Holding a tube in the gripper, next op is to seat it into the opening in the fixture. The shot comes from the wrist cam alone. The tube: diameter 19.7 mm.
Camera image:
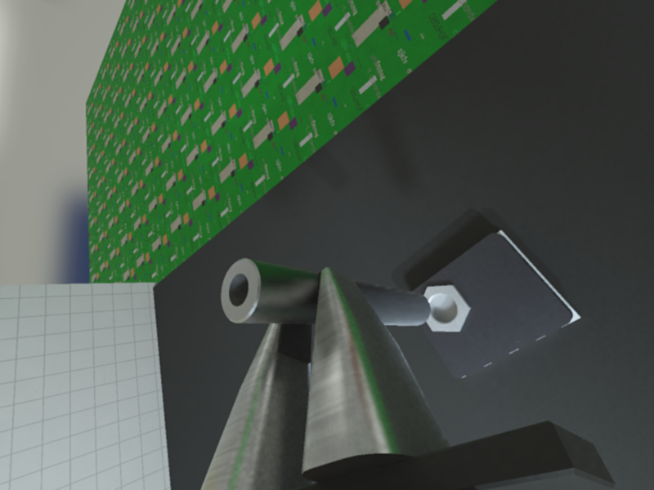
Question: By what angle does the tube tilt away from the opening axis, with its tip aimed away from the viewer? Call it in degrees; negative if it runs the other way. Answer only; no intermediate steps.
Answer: 3.0
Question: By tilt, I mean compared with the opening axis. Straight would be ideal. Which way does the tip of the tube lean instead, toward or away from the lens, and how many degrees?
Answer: Away from the lens, 3.0°
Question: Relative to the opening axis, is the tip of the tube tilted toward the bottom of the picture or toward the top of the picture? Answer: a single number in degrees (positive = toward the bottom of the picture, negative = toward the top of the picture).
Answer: 6.8
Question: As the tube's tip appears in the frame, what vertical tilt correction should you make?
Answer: Tip tilted up
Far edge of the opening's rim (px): [429, 311]
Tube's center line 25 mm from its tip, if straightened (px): [394, 312]
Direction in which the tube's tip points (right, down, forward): [0.63, 0.20, 0.75]
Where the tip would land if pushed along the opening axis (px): [455, 301]
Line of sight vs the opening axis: 21.7 degrees
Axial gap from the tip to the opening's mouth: 70.6 mm
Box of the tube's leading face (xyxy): [400, 292, 430, 325]
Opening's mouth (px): [442, 308]
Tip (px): [414, 308]
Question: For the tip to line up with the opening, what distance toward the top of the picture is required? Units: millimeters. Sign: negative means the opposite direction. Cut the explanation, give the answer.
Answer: -3.4
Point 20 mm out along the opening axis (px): [432, 310]
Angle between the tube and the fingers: 65.4 degrees
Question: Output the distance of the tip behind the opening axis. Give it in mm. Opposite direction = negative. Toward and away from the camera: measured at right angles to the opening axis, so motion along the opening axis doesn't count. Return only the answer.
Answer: -11.5
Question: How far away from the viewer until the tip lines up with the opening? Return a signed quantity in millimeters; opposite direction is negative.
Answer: 11.5
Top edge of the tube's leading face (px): [411, 293]
